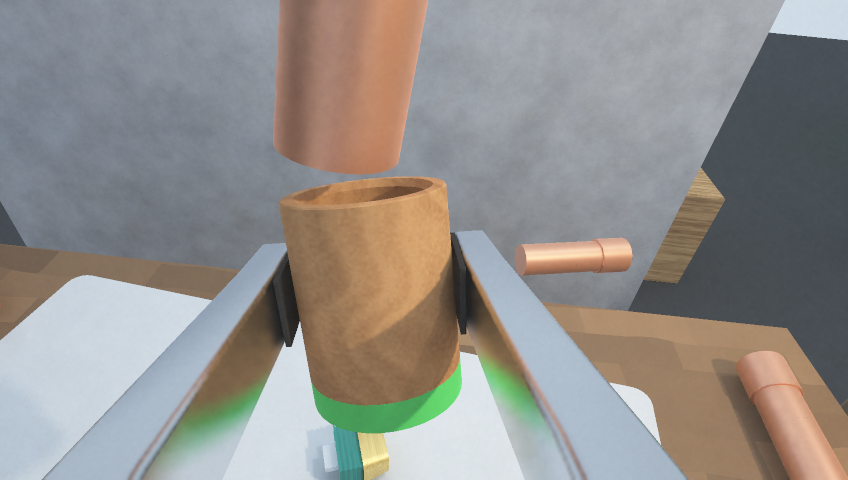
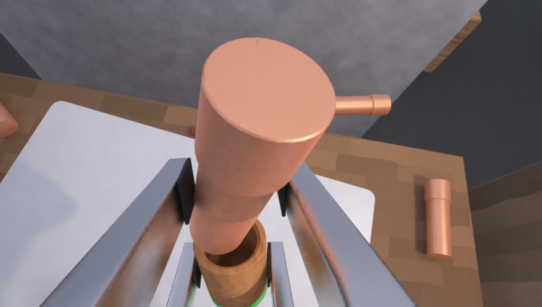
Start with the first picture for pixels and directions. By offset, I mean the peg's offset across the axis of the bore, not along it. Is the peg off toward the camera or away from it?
away

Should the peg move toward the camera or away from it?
toward

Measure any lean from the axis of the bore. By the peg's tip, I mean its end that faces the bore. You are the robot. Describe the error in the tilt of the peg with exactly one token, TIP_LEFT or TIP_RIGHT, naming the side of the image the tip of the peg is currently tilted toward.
TIP_LEFT

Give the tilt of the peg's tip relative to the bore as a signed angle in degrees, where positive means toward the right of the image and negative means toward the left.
-14.3°

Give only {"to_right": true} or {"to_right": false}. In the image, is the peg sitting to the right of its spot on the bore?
{"to_right": false}

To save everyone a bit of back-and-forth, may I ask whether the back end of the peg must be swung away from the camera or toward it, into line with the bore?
Away

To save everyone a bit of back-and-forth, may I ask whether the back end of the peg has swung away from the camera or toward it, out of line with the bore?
Toward
